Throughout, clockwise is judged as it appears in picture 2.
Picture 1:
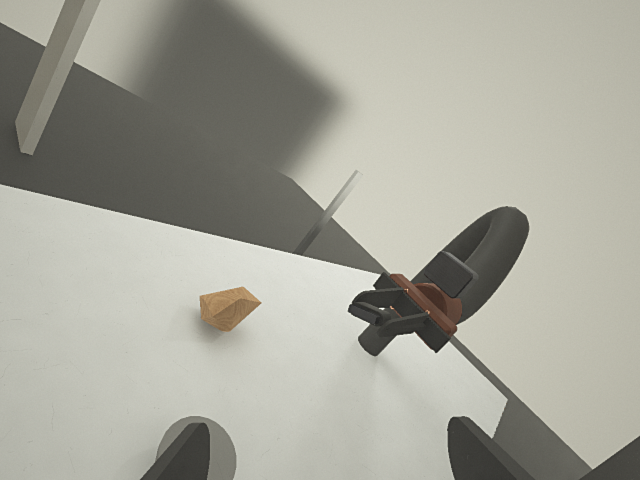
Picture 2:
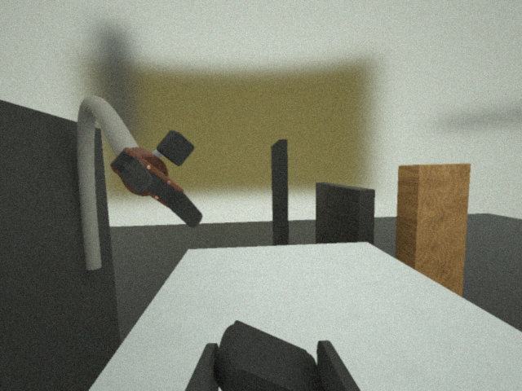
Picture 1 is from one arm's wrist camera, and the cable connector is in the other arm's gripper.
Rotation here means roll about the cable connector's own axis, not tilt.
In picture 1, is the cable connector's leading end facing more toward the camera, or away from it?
Toward

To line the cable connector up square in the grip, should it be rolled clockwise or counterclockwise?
Counterclockwise
